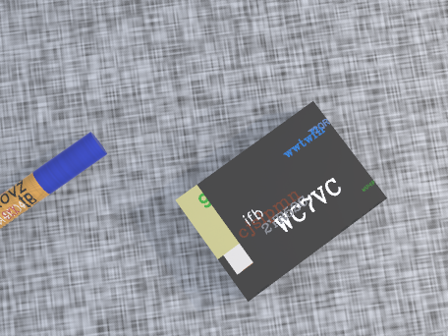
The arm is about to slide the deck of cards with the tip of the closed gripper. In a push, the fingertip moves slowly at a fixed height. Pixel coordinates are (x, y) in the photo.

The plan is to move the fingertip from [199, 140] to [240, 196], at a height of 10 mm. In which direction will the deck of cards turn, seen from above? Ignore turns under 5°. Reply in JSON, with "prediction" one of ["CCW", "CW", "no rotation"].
{"prediction": "CCW"}

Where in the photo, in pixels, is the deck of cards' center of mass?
[279, 200]

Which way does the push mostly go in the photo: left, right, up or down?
down
